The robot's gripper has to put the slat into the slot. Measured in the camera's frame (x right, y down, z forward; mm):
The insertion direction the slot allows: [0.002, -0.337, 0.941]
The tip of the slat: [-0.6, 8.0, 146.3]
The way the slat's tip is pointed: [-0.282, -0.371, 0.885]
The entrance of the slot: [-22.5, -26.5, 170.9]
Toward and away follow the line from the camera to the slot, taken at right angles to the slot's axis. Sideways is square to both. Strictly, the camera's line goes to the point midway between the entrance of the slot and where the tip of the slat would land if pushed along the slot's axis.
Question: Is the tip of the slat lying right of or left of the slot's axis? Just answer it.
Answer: right
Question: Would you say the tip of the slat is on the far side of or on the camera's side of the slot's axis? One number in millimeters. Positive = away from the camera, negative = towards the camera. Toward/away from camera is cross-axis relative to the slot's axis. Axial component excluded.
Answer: 17.7
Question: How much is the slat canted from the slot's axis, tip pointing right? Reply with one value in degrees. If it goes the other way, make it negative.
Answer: -16.7
